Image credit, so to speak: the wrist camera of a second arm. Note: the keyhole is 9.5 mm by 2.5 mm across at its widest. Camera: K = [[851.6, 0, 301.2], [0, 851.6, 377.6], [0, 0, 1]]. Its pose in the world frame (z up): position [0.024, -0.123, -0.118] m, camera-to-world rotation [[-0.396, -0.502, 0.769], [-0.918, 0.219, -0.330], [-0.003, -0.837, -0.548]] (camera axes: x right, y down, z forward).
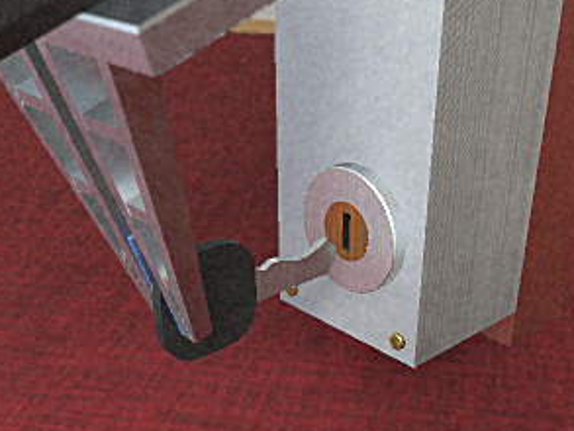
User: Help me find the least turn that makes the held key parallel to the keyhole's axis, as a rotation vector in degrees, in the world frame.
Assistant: [0, 0, 1]
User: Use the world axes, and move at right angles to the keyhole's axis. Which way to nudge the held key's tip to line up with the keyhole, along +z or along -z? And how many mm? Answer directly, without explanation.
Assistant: +z, 1 mm
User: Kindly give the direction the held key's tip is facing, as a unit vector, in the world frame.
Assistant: [0.31, -0.95, 0.00]
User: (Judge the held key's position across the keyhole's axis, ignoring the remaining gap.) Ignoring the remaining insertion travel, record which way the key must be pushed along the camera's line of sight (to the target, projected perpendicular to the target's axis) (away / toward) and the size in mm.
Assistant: Away, 2 mm
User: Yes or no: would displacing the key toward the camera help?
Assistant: No
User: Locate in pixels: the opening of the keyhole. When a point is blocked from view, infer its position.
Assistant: (346, 231)
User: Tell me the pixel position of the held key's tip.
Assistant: (333, 251)
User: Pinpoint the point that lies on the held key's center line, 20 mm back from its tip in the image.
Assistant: (267, 276)
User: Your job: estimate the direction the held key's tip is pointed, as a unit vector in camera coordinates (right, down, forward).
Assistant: [0.75, -0.36, 0.55]
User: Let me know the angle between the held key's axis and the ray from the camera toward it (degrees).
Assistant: 51°
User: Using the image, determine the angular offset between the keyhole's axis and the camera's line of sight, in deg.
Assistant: 49°
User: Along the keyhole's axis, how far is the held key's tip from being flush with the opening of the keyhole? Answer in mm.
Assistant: 8 mm
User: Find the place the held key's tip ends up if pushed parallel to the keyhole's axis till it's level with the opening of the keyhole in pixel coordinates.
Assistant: (357, 241)
